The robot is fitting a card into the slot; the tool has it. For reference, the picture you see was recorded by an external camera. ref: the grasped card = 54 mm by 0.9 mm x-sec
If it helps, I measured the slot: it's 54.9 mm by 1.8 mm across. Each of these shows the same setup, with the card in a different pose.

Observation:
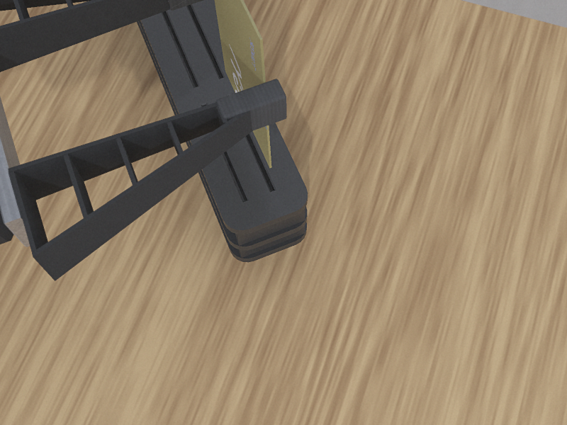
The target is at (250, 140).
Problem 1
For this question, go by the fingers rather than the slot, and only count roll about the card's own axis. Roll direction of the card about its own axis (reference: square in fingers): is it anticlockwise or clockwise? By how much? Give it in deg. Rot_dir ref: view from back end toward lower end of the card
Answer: 0°
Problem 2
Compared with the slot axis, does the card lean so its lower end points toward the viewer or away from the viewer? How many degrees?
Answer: 0°
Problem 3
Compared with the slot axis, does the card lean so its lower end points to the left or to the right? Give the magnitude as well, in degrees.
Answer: 0°
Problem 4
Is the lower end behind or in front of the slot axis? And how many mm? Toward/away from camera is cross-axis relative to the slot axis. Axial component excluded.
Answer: 0.0 mm
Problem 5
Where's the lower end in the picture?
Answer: (247, 118)

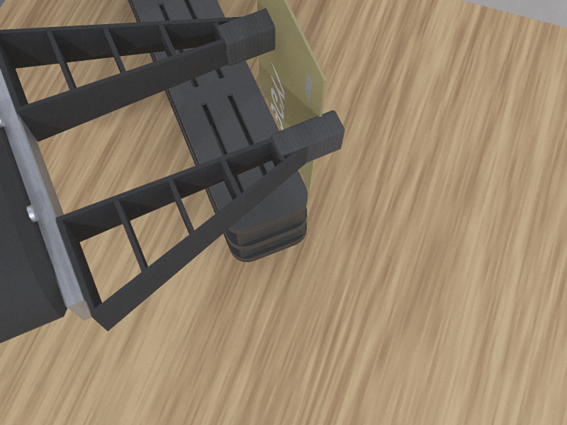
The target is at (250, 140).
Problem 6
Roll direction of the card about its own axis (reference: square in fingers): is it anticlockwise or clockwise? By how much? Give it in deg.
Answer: clockwise, 1°
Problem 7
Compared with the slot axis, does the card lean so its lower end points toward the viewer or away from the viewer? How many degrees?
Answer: away, 5°
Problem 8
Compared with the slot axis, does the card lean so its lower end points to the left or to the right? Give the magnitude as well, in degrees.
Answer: left, 2°
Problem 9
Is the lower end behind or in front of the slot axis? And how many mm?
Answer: in front, 15.2 mm
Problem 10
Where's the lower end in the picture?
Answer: (284, 134)

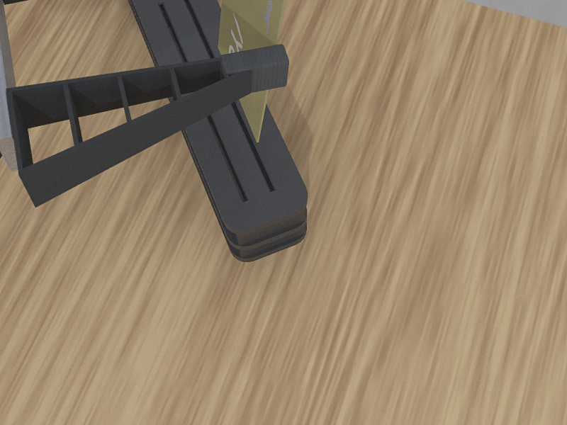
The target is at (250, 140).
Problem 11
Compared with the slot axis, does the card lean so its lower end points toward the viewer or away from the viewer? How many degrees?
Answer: toward, 3°
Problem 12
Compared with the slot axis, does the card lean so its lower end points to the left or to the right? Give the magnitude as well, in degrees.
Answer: left, 9°
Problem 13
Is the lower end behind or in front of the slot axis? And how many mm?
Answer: behind, 11.8 mm
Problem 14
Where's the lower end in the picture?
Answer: (237, 93)

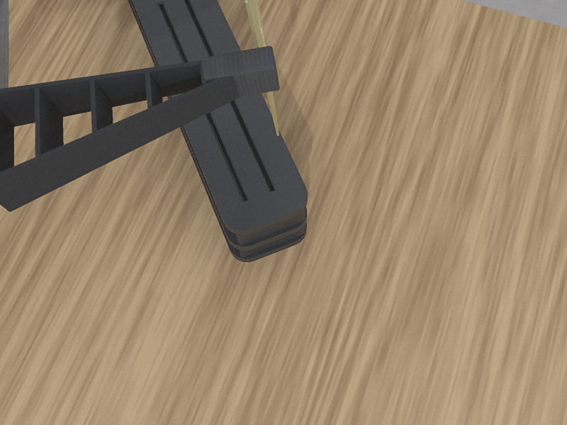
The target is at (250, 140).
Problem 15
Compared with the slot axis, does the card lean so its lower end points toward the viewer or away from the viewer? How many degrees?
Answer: away, 4°
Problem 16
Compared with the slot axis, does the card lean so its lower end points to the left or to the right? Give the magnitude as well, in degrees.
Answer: right, 5°
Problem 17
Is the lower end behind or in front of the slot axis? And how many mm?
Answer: behind, 3.6 mm
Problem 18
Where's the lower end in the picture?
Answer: (269, 77)

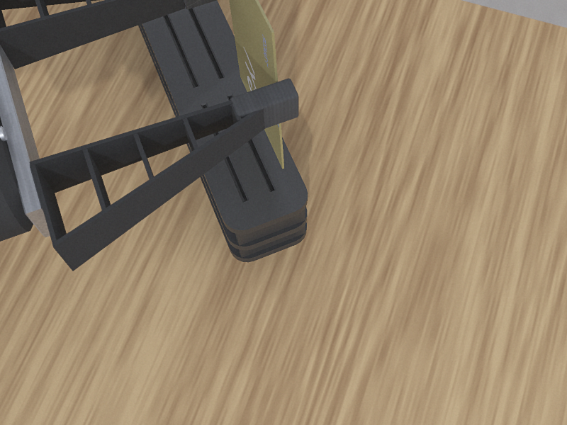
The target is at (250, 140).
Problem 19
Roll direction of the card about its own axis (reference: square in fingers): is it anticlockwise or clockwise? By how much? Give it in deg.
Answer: 0°
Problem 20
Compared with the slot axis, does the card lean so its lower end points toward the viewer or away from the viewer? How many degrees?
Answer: toward, 3°
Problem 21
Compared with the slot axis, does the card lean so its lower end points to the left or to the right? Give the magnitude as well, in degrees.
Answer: right, 1°
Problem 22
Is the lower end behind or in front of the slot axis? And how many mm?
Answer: behind, 1.7 mm
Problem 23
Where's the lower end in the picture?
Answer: (261, 121)

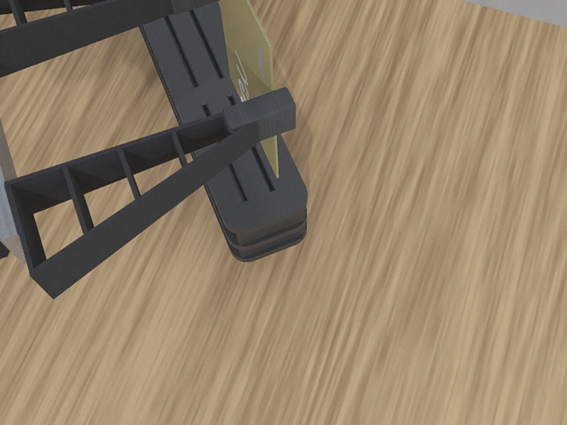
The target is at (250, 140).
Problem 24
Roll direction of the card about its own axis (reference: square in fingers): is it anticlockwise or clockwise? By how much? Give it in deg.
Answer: 0°
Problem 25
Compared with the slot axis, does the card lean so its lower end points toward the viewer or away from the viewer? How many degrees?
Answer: 0°
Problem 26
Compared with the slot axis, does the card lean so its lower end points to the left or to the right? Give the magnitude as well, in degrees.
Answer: 0°
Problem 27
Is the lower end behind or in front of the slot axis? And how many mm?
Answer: in front, 9.4 mm
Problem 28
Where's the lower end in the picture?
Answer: (253, 125)

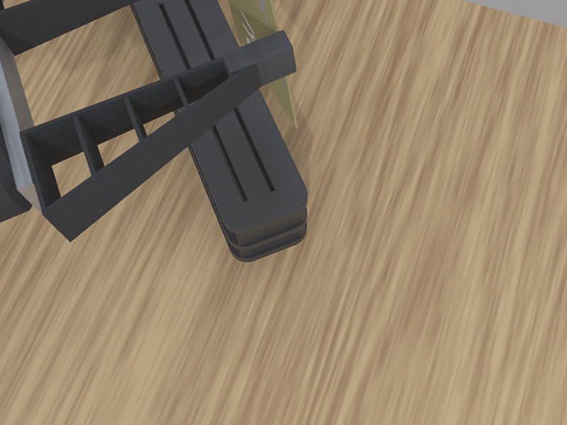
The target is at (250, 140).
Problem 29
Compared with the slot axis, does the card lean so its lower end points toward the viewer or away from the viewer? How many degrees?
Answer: toward, 1°
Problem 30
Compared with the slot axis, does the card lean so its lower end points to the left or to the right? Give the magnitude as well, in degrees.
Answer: right, 6°
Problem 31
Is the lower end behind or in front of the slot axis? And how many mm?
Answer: behind, 11.1 mm
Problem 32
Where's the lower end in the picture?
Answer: (267, 82)

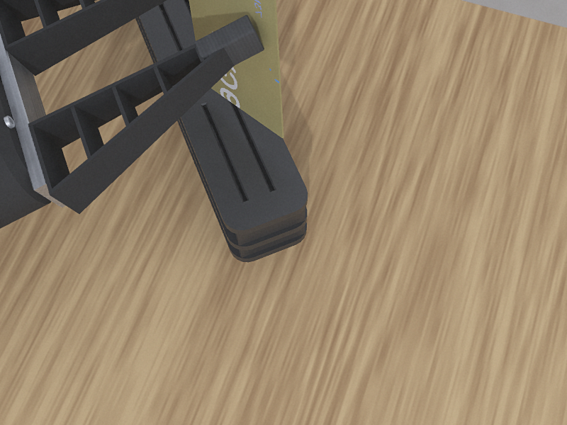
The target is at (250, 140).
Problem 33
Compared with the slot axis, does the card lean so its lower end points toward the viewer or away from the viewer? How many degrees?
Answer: toward, 14°
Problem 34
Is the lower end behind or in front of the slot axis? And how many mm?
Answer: behind, 10.0 mm
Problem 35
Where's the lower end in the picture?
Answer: (241, 109)
